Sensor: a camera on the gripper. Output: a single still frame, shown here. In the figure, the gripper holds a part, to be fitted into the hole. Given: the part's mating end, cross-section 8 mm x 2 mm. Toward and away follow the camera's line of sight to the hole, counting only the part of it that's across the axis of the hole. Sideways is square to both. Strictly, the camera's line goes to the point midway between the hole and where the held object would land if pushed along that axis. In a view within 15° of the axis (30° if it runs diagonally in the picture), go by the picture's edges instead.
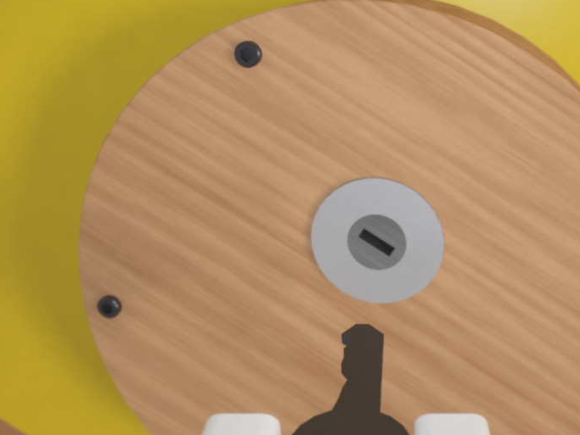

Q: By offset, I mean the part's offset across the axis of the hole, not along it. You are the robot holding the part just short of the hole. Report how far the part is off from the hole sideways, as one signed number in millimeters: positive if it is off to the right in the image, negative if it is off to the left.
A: +4 mm

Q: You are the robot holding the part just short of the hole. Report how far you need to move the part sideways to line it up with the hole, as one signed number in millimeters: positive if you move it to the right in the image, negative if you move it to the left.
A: -4 mm

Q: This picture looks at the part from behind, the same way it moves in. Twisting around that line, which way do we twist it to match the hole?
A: Clockwise.

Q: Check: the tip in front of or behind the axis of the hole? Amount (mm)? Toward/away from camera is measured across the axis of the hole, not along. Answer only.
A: 1 mm behind

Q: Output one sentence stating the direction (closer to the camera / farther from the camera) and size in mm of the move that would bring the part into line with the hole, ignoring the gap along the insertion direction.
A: Move it 1 mm closer to the camera.

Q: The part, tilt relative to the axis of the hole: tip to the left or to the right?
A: left

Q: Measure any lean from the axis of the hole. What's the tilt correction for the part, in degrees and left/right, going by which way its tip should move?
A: 8.7° right

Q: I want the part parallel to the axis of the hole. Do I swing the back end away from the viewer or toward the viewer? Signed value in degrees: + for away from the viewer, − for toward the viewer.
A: -1.9

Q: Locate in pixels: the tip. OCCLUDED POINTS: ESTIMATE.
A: [362, 328]

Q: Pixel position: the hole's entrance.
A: [376, 242]

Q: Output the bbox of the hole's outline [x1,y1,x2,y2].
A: [358, 227, 395, 256]

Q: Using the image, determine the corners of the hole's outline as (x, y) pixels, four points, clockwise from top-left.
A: [363, 227], [395, 248], [389, 256], [358, 236]

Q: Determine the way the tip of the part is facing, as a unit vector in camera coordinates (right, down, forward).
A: [0.00, -0.34, 0.94]

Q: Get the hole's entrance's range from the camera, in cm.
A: 15.7 cm

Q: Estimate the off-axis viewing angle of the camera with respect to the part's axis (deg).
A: 35.8

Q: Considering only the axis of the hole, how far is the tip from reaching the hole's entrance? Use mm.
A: 34 mm

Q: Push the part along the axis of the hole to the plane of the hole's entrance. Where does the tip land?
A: [390, 251]
